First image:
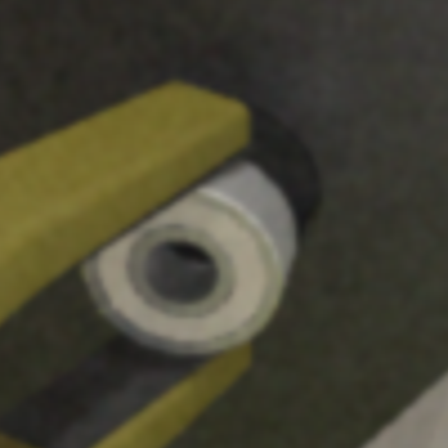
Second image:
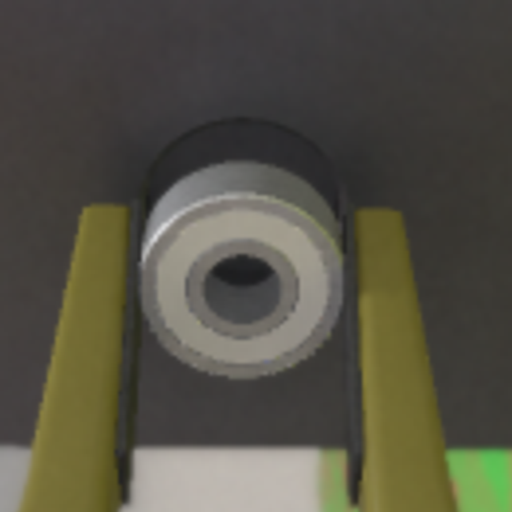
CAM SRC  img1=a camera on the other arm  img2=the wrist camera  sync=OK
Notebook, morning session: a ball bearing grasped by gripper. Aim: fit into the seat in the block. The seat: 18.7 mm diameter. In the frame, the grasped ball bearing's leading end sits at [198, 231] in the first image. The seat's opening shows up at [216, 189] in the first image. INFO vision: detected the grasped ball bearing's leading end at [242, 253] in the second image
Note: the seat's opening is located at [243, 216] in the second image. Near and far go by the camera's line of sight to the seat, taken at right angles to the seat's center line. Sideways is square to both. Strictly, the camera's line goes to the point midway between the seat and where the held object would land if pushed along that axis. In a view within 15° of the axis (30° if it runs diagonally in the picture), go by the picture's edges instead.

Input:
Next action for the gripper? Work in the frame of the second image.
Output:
It's lined up and straight, so slide it straight in.
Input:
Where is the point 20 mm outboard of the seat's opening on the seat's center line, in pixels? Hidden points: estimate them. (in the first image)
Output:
[168, 301]
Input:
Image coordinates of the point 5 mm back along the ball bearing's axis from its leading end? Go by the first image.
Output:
[186, 259]
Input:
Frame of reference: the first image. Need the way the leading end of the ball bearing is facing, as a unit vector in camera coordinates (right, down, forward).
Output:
[0.03, -0.44, 0.90]
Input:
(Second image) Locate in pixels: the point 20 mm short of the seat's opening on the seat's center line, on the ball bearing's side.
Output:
[242, 317]
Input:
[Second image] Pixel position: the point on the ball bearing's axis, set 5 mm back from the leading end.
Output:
[242, 278]
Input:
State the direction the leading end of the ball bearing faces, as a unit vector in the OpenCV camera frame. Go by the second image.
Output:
[-0.03, -0.48, 0.88]
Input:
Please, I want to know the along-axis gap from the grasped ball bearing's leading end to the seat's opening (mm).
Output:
8 mm
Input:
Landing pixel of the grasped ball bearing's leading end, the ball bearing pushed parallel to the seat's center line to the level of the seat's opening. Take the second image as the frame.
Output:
[243, 216]
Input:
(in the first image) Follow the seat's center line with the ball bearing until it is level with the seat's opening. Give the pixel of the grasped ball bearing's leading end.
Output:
[216, 189]
